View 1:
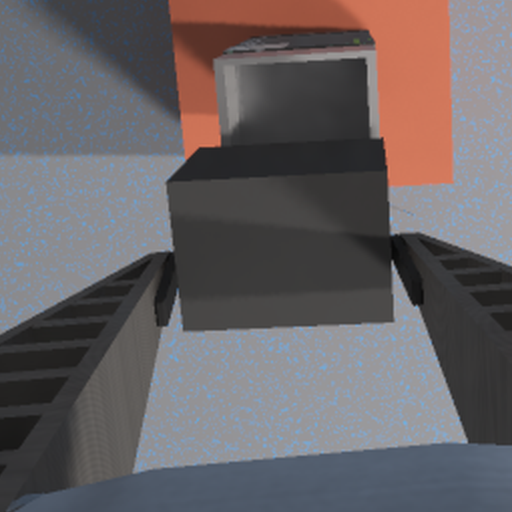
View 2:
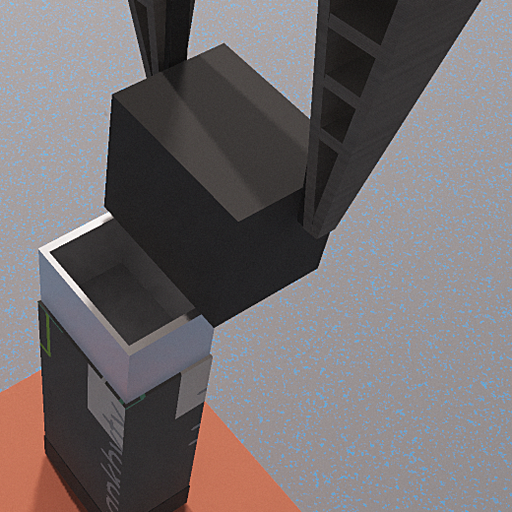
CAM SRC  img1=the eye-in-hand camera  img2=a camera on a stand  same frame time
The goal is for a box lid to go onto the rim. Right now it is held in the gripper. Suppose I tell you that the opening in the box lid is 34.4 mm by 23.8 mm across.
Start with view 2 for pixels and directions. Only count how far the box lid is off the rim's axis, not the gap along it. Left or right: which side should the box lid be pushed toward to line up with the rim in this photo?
left
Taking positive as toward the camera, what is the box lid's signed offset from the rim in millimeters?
-11.9 mm
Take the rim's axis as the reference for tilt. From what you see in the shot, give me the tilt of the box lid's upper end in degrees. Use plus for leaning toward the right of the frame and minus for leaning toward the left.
2°
